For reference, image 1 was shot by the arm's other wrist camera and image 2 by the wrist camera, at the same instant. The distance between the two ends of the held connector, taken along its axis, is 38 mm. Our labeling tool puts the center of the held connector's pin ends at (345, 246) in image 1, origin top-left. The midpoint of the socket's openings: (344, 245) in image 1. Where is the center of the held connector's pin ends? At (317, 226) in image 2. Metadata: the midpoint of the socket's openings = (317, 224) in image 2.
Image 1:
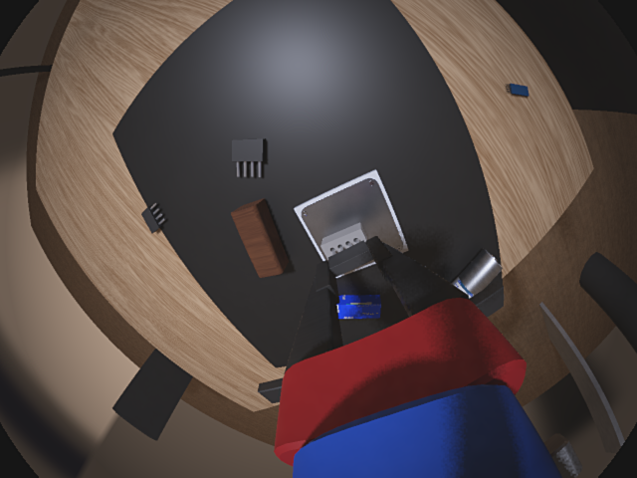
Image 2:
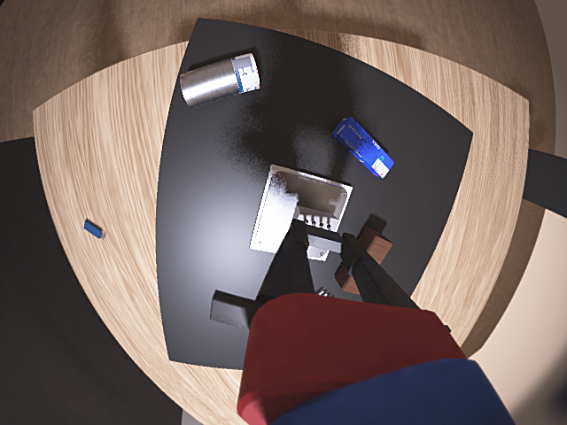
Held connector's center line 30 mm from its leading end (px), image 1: (350, 260)
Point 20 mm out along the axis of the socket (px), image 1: (343, 255)
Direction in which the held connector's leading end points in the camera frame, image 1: [-0.01, -0.32, 0.95]
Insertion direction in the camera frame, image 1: [0.14, -0.41, 0.90]
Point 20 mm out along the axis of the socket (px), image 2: (324, 232)
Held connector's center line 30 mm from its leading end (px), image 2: (321, 239)
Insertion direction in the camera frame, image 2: [-0.19, -0.35, 0.92]
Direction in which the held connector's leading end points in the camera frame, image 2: [-0.01, -0.32, 0.95]
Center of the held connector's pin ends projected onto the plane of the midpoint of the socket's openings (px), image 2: (315, 224)
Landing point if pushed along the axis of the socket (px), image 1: (345, 244)

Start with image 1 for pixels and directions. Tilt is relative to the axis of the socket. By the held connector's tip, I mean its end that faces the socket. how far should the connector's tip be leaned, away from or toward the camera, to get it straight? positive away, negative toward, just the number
-5.8°

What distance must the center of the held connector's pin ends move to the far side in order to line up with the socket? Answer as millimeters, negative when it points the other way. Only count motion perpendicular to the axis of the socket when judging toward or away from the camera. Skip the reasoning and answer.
1

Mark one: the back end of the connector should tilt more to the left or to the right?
left

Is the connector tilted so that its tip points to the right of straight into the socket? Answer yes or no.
no
